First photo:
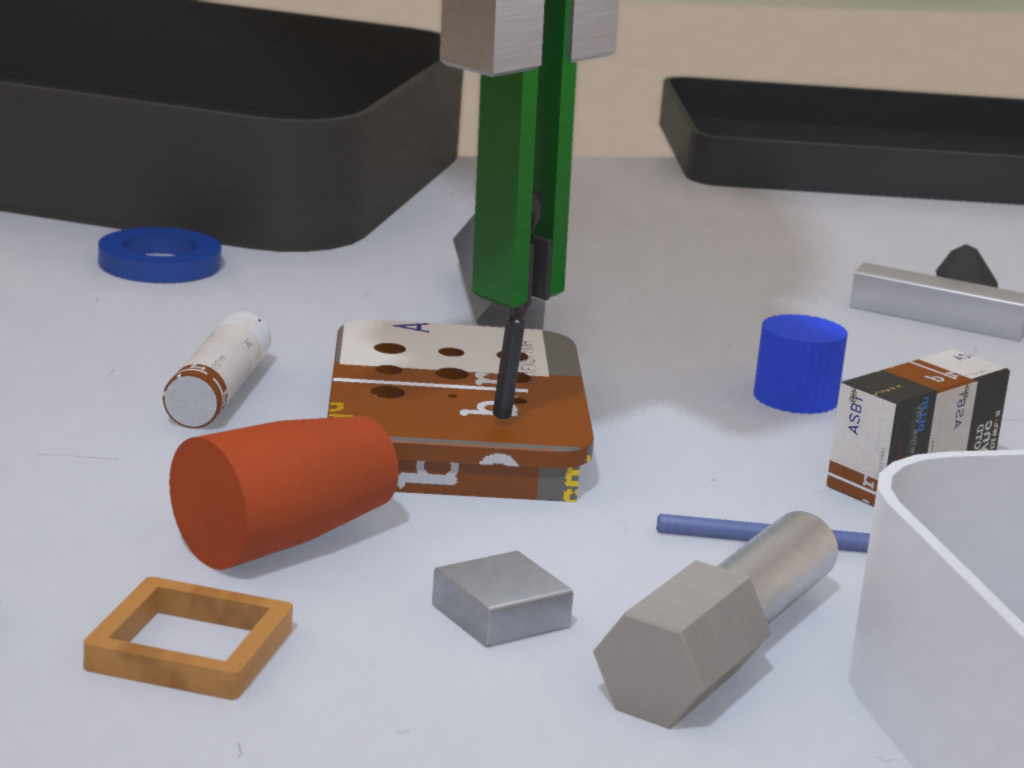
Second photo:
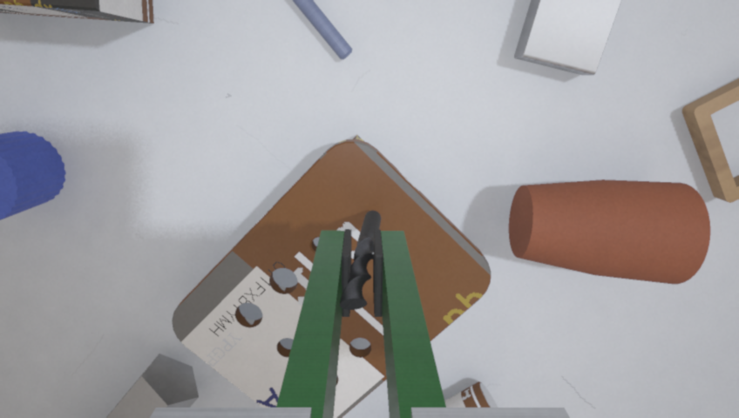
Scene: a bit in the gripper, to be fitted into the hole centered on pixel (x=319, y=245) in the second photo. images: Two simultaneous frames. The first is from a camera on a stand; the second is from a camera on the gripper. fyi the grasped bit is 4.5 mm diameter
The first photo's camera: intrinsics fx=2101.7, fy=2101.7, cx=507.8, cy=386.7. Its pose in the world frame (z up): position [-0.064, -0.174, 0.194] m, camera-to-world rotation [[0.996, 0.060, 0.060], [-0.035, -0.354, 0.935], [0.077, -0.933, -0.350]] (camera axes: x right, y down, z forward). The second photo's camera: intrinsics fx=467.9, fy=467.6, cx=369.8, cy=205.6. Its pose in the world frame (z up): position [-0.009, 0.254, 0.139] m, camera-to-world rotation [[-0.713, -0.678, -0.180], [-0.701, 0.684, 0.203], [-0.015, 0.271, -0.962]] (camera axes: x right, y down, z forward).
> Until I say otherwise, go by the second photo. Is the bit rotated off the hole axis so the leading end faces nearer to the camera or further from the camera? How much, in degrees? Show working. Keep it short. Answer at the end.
If it were straight, the bit would be seen about 17° from end-on
It's seen about 15° from end-on
Its rear end leans 17 - 15 = 2° nearer to the camera, so its leading end points further from the camera
Answer: Further, 2°
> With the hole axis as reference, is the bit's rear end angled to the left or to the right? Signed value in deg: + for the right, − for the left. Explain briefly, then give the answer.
Leading end at [373, 217]
50 mm back along its center line: [355, 293]
If it were straight, that would be at [370, 303]
The difference has a component of 16.5 px to the left
At about 5.82 px/mm, that's 16.5 / 5.82 = 2.8 mm
Its rear end leans asin(2.8 / 50) = 3° that way, so its leading end points to the right
Answer: -3
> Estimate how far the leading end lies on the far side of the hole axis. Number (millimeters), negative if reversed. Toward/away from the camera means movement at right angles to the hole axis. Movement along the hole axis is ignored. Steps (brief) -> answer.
The second photo: leading end at [373, 217], hole at [319, 245]
The first photo: leading end at [501, 416], hole at [517, 399]
Let g be the gap along the axis, d the offset away from the second photo's camera, and s the offset to the right in the second photo
s ≈ 13.1 mm
In the second photo it looks -11.7 mm out along the axis: 0.37 g + 0.92 d - 0.12 s = -11.7
In the first photo it looks -4.1 mm out along the axis: 0.93 g + 0.28 d - 0.21 s = -4.1
Solving: g = 2.1 mm, d = -11.9 mm
Answer: -11.9
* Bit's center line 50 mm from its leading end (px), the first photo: [532, 210]
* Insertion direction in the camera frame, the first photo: [-0.08, 0.93, 0.35]
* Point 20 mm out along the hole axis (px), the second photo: [310, 274]
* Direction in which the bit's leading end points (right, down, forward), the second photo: [0.07, -0.24, 0.97]
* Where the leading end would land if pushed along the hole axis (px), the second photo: [373, 215]
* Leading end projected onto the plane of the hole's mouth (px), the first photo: [501, 424]
